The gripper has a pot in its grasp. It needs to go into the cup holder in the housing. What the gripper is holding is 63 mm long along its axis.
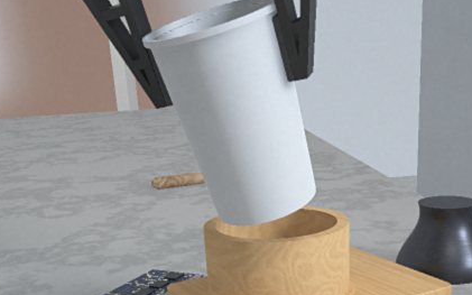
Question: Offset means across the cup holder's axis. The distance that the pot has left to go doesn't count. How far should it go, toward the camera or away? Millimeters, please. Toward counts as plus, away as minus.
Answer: -21 mm
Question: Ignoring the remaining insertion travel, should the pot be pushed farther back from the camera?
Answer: Yes.
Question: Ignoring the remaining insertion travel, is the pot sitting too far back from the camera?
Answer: No.
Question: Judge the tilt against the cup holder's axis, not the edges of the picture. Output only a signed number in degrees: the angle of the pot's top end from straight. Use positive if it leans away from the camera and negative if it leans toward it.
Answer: -10
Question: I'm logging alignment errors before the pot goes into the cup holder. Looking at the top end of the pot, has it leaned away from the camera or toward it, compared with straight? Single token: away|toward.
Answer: toward
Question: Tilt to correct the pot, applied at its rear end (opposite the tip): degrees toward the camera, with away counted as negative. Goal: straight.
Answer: -10°
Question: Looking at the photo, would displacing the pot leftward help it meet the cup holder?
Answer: No
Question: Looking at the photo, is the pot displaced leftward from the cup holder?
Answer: Yes
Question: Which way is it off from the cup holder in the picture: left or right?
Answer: Left
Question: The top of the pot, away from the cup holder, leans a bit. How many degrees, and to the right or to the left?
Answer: 13° to the left
